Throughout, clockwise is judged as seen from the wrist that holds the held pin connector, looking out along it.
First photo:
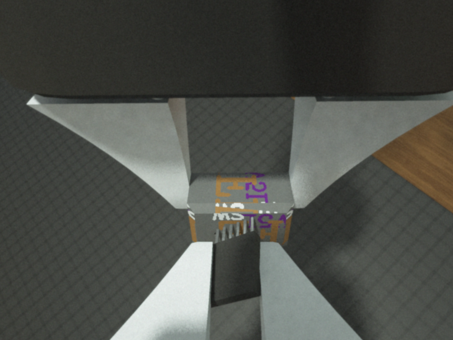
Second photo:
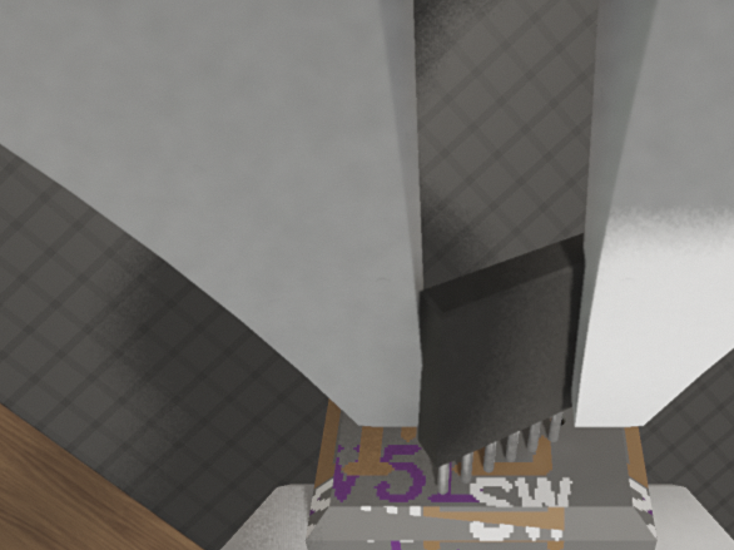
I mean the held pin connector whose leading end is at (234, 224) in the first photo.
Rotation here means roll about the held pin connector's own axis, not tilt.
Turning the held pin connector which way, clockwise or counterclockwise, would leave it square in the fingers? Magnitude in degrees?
Clockwise, 31 degrees
